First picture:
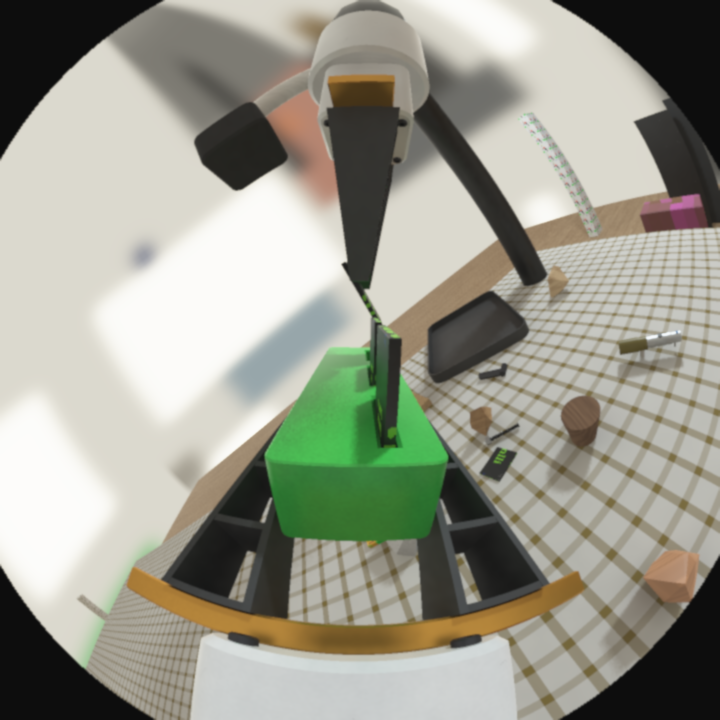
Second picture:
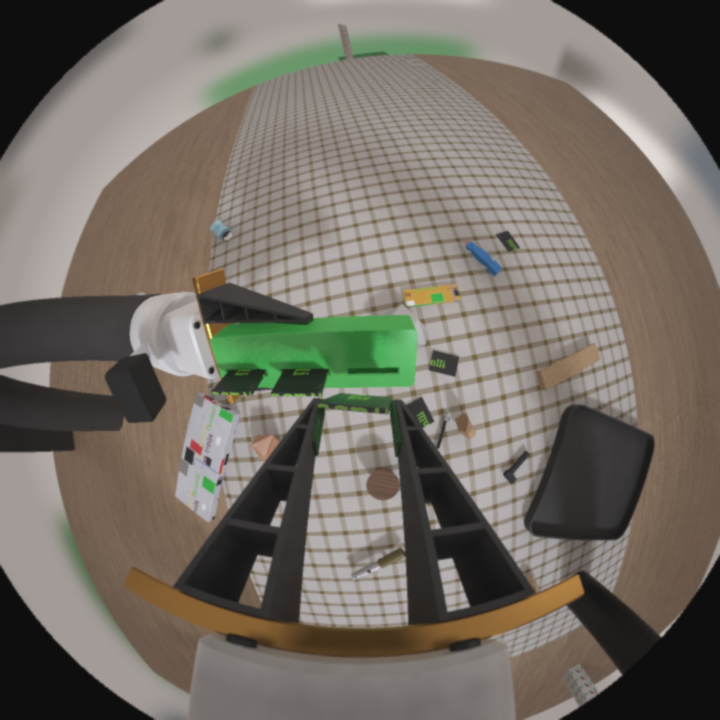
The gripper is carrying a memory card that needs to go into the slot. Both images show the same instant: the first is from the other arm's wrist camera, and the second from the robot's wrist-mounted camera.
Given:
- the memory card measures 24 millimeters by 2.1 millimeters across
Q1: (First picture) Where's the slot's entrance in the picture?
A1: (369, 354)

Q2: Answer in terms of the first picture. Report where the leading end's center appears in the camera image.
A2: (380, 324)

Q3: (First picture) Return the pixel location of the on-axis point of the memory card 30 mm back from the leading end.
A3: (347, 267)

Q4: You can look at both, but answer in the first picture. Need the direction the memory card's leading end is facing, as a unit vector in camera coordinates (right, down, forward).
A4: [0.50, 0.82, 0.29]

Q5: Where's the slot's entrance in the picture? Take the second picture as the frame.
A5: (372, 371)

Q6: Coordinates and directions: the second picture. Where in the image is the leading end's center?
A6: (365, 397)

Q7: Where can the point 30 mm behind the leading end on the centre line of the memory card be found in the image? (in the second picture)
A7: (353, 407)

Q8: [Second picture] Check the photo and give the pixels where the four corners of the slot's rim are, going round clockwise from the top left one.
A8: (347, 369), (398, 368), (398, 373), (347, 374)

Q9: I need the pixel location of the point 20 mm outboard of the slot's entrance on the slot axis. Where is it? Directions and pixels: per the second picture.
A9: (372, 395)

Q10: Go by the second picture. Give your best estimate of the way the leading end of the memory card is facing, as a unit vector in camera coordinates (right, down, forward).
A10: [0.17, 0.02, 0.98]

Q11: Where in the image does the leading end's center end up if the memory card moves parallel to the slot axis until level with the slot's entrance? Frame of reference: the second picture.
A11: (366, 379)

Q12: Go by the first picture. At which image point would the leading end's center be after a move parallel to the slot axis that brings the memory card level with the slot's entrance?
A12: (379, 356)

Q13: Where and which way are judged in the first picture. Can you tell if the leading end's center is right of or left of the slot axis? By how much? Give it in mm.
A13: Right, 5 mm

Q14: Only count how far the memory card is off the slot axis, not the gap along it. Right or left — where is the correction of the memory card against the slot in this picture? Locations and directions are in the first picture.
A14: Left

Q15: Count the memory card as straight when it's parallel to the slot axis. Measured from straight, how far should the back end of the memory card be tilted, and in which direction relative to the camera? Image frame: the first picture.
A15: 9°, away from the camera

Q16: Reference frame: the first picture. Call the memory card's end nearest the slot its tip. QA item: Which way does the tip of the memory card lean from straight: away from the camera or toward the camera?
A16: The tip leans 9° away from the camera.

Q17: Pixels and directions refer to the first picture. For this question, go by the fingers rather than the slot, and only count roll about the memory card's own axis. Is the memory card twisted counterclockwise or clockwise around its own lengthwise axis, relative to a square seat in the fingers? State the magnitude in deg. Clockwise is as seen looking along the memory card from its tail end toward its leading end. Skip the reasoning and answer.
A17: Clockwise, 3°

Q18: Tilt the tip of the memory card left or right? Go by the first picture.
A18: Left

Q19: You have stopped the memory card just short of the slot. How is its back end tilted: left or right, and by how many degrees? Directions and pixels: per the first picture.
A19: Left, 30°

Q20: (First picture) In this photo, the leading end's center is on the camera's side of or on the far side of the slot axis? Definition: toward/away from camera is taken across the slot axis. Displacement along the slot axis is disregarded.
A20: Camera's side

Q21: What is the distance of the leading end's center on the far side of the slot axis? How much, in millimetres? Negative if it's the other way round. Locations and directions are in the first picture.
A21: -3

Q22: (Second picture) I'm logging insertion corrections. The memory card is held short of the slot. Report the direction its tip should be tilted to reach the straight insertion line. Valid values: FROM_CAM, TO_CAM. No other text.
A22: TO_CAM
